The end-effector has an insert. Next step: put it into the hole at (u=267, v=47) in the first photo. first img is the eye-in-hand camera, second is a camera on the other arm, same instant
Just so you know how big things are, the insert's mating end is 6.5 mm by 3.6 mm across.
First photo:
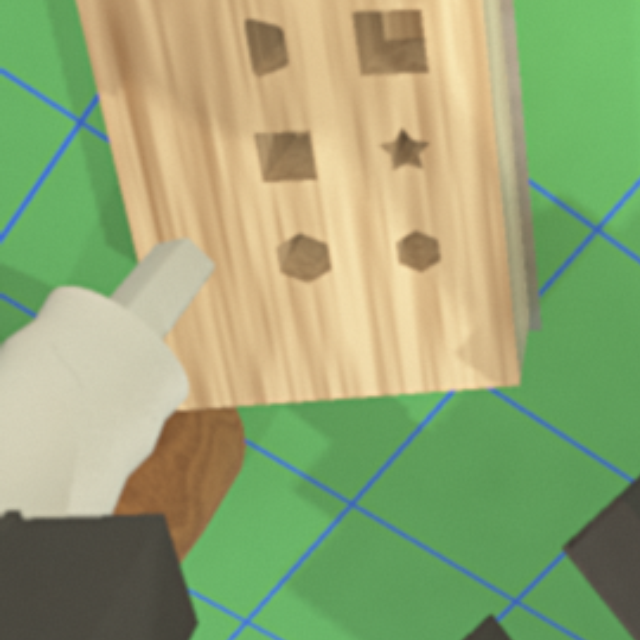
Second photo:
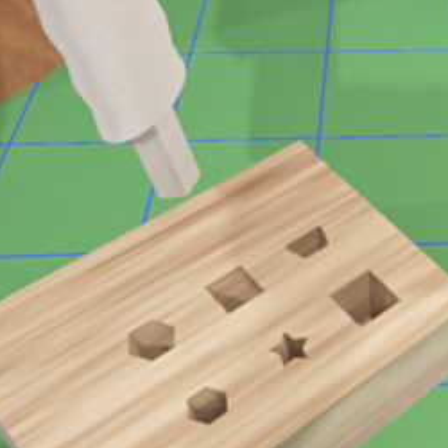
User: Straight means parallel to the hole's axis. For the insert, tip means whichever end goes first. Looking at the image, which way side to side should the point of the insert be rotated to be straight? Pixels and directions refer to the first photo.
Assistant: Left
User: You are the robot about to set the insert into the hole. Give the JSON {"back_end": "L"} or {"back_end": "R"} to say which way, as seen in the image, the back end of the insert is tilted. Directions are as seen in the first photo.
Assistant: {"back_end": "L"}
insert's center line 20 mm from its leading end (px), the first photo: (89, 387)
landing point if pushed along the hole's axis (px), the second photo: (211, 279)
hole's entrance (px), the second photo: (309, 243)
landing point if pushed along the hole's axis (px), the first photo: (256, 170)
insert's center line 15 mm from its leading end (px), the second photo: (142, 95)
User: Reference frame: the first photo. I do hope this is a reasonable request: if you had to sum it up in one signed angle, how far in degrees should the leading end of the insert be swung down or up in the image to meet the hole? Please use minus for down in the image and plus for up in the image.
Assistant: -4°
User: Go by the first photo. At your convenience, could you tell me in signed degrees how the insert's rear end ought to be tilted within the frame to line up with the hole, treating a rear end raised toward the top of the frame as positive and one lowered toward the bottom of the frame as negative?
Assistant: +4°
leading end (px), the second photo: (182, 183)
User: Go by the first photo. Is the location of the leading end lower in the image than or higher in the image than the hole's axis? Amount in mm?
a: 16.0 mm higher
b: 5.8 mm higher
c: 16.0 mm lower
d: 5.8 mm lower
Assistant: c
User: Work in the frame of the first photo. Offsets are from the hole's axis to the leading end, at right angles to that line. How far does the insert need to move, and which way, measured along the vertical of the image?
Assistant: 16.0 mm toward the top
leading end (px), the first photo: (189, 258)
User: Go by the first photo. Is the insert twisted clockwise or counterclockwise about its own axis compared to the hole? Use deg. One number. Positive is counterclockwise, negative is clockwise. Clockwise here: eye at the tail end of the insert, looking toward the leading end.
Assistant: +32
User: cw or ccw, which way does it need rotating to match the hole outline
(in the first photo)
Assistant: cw
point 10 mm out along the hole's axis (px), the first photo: (238, 75)
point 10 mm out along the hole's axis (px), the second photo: (304, 202)
